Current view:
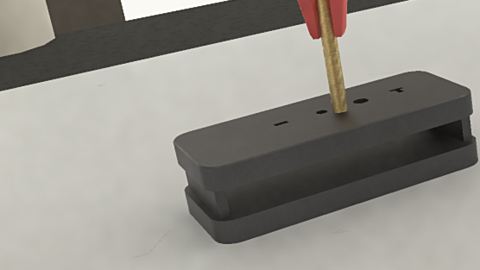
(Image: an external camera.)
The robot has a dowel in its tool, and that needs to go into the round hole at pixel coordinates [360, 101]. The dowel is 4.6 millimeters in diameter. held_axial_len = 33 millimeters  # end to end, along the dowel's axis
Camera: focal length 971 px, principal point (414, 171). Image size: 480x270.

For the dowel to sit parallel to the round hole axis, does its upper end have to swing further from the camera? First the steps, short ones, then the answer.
Tip at (340, 111)
30 mm back along its center line: (324, 8)
If it were straight, that would be at (324, 11)
The difference has a component of 3.4 px further from the camera
At about 0.73 px/mm, that's 3.4 / 0.73 = 4.7 mm
Its upper end leans asin(4.7 / 30) = 9° that way, so its tip points nearer to the camera
=> No
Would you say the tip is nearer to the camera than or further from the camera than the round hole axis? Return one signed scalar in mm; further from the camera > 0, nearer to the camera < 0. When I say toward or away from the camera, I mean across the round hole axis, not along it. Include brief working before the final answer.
Tip at (340, 111), round hole at (360, 101)
Gap along the axis ≈ 0.5 mm
Pushed straight in, it lands at (341, 112)
Its miss has a component of 8.8 px nearer to the camera
Scale that way ≈ 1.02 px/mm
Offset = 8.8 / 1.02 = 8.6 mm
=> -8.6
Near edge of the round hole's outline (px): (361, 103)
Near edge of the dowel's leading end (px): (340, 112)
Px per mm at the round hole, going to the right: 3.3
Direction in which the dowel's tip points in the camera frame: [0.14, 0.96, 0.23]
